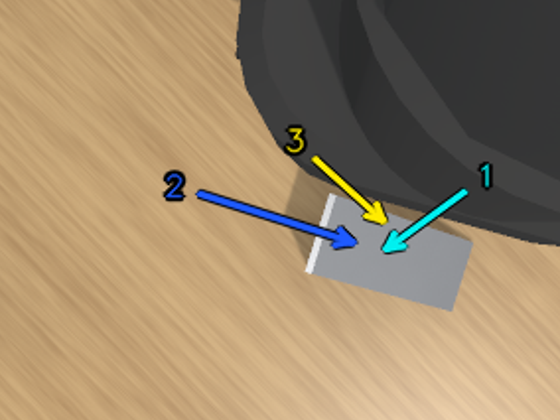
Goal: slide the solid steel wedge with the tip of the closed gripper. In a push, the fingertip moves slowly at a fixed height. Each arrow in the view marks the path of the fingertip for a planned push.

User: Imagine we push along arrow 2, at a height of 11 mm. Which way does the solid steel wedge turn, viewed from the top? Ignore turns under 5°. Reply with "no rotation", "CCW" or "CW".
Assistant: no rotation
